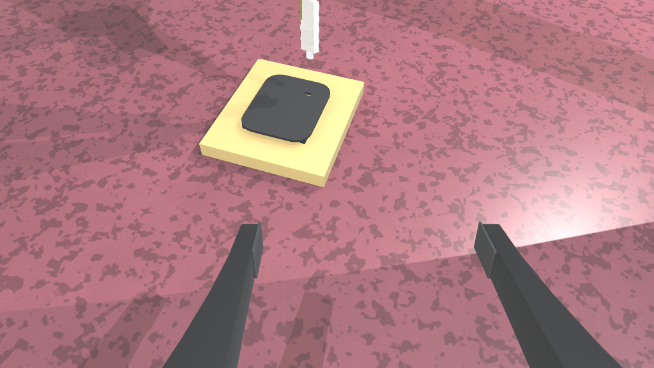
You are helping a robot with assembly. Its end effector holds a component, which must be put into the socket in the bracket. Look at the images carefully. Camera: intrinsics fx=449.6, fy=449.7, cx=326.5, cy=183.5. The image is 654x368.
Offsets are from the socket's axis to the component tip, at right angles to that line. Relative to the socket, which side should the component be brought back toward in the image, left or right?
Left
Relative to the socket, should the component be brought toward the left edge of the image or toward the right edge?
It should be brought toward the left edge.
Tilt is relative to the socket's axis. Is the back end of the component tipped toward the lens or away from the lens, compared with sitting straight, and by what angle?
Away from the lens, 17°
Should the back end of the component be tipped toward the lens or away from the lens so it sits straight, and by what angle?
Toward the lens, 17°
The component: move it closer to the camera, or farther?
Closer
